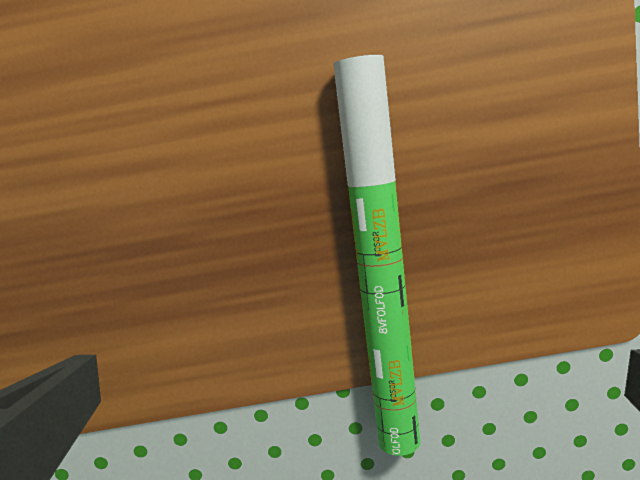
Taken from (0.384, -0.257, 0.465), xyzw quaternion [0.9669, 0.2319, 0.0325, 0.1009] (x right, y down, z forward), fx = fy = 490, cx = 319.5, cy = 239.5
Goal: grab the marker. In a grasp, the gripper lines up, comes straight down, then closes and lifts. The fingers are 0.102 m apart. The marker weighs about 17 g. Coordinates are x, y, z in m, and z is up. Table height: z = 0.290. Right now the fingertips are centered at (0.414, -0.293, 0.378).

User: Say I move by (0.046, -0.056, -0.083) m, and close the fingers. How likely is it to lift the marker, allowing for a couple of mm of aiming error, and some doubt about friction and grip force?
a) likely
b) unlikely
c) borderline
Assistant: a

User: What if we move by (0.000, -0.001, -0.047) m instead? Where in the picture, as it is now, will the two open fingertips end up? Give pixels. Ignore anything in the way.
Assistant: (167, 302) and (521, 299)

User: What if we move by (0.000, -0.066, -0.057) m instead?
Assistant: (98, 459) and (407, 456)
